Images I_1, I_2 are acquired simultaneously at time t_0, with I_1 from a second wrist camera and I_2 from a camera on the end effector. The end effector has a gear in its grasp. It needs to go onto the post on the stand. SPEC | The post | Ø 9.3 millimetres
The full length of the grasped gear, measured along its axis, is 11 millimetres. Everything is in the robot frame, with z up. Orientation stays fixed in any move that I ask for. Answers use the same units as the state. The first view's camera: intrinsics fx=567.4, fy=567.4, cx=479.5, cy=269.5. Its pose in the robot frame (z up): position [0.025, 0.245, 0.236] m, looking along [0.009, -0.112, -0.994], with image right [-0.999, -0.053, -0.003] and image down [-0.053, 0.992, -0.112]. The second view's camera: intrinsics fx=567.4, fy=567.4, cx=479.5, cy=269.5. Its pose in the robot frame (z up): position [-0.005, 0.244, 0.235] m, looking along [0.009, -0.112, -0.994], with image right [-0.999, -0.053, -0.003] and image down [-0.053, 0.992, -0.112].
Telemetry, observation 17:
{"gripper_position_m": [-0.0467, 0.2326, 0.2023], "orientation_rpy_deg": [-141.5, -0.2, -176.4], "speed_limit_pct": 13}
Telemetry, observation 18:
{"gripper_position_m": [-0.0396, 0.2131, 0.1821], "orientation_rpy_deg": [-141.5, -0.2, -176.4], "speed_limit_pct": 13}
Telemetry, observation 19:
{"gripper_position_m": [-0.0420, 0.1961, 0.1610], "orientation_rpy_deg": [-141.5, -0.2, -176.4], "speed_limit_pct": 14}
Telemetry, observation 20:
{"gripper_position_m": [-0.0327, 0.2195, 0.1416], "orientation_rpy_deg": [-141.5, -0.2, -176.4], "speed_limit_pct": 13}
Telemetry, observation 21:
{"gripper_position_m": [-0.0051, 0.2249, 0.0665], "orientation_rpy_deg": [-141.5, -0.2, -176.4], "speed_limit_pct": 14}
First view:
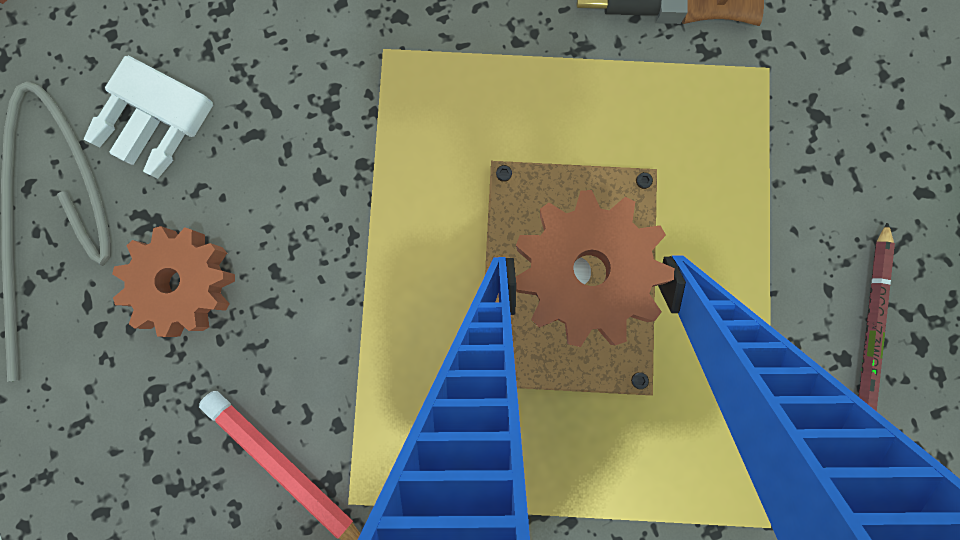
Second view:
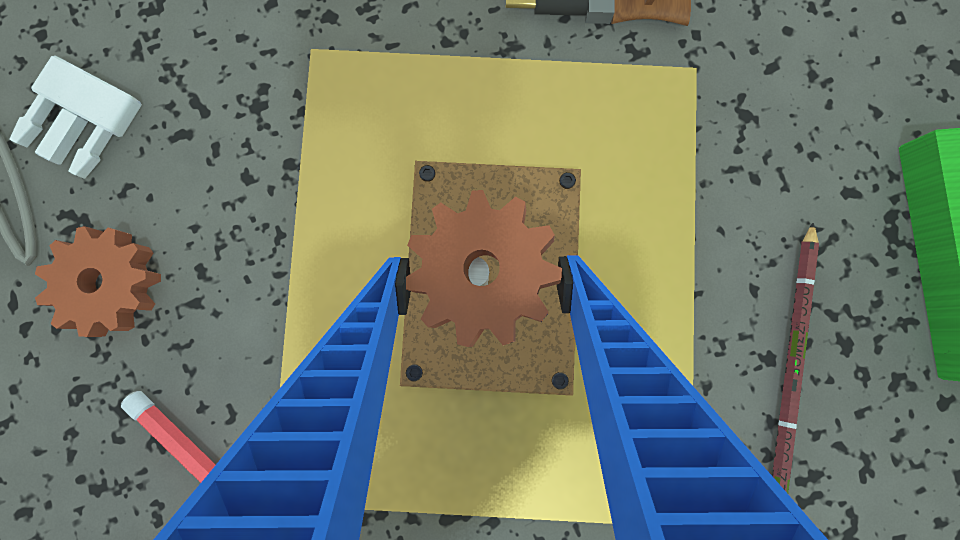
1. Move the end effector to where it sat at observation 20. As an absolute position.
[-0.0327, 0.2195, 0.1416]
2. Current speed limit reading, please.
14%
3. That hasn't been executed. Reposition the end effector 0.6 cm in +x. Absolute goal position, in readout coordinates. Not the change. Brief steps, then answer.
Now at [-0.0051, 0.2249, 0.0665]
Move by [0.0060, 0.0000, 0.0000]
x: -0.0051 + 0.0060 = 0.0009
y: 0.2249 + 0.0000 = 0.2249
z: 0.0665 + 0.0000 = 0.0665
Answer: [0.0009, 0.2249, 0.0665]
